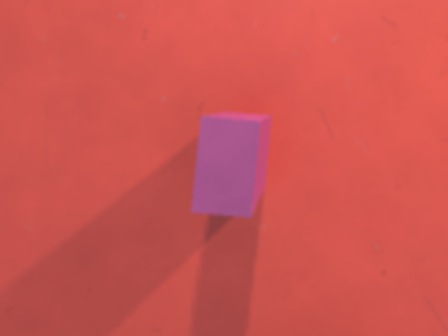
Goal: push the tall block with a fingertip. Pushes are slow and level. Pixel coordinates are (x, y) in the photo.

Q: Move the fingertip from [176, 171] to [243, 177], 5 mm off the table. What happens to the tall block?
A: It slides, and turns counterclockwise by about 50° (seen from above).

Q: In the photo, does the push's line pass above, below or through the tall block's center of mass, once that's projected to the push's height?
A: Below it
